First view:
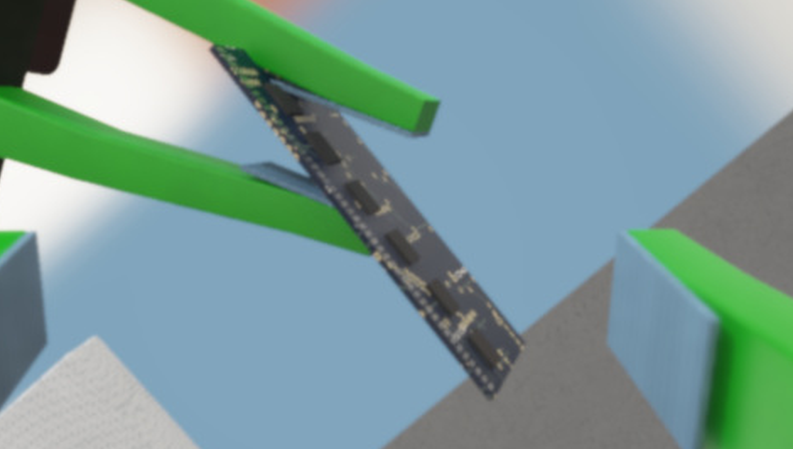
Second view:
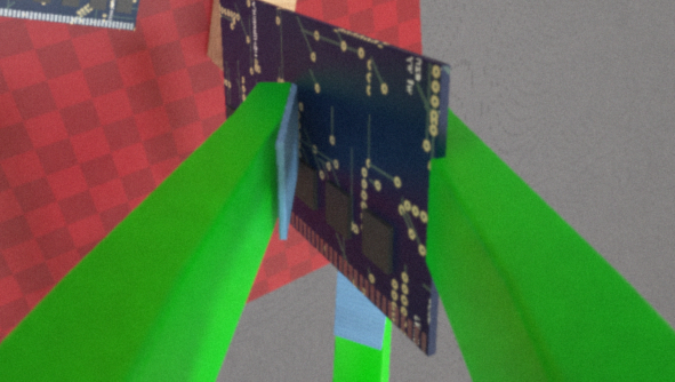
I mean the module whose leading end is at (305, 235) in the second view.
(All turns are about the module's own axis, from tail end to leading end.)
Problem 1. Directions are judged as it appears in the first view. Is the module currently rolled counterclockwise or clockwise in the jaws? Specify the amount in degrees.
30° clockwise
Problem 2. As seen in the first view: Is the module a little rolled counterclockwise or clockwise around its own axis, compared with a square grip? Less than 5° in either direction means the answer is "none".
clockwise
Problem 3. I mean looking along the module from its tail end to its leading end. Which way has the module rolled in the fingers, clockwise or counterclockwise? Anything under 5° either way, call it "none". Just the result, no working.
counterclockwise
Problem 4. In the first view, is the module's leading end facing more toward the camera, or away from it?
toward
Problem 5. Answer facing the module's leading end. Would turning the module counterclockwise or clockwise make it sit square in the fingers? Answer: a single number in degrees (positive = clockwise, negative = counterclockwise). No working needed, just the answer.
-30
